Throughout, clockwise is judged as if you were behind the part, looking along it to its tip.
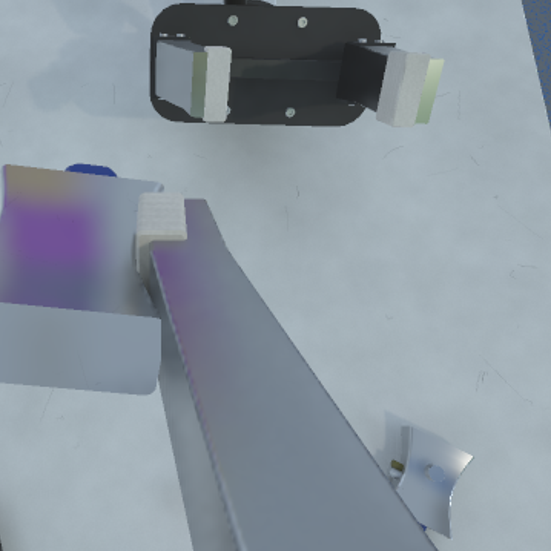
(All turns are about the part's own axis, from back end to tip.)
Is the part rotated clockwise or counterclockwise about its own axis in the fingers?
Clockwise
